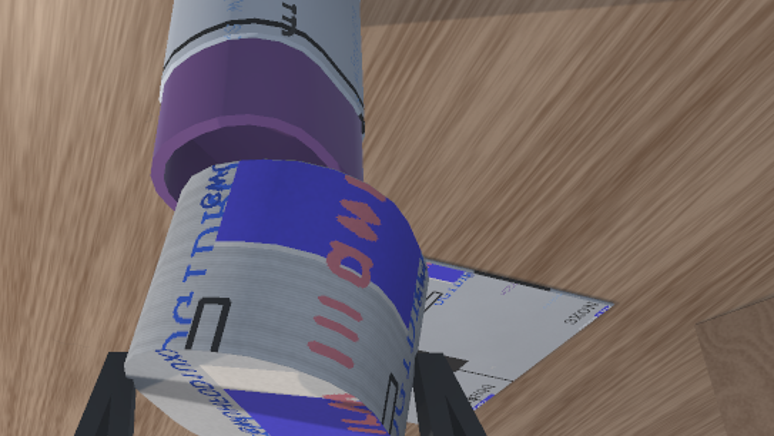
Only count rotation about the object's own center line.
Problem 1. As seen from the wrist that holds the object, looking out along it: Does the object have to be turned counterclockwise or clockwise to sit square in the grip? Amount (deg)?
Clockwise, 25°
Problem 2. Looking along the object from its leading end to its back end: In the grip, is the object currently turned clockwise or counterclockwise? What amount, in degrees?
Clockwise, 25°
